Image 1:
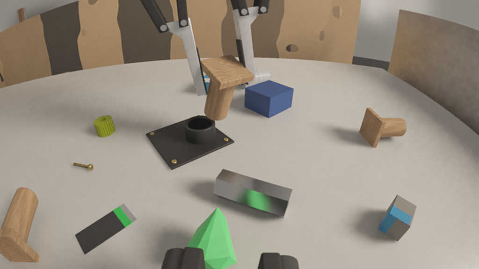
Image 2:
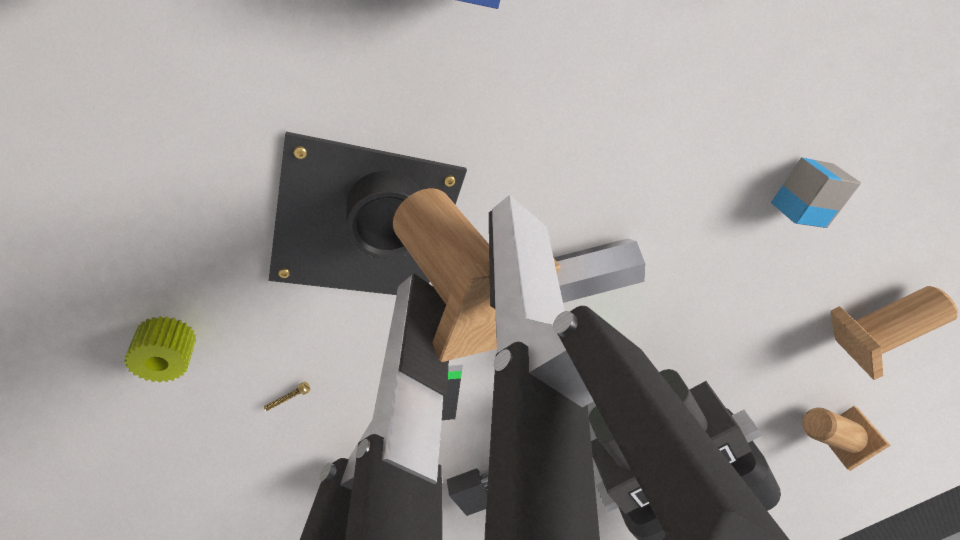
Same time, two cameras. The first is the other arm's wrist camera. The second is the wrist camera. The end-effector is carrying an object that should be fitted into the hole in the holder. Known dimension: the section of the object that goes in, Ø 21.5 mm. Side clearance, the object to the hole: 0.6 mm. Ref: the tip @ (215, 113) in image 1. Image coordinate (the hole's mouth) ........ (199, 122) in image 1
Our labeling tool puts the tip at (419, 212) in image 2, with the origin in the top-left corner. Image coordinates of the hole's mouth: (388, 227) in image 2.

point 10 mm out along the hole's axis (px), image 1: (198, 113)
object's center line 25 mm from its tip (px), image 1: (220, 92)
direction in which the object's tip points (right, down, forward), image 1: [-0.24, 0.62, 0.74]
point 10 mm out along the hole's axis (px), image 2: (390, 243)
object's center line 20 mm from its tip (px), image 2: (447, 248)
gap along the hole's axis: 8.4 mm
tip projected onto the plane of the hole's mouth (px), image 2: (417, 199)
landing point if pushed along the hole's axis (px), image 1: (215, 121)

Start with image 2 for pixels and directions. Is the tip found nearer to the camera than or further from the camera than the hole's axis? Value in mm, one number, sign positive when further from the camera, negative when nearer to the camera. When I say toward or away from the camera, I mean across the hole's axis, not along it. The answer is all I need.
-9.9

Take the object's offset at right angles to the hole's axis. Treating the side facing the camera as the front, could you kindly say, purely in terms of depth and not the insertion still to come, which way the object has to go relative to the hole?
Toward the back

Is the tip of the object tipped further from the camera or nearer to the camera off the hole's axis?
nearer

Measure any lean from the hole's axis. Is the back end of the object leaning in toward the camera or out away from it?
away
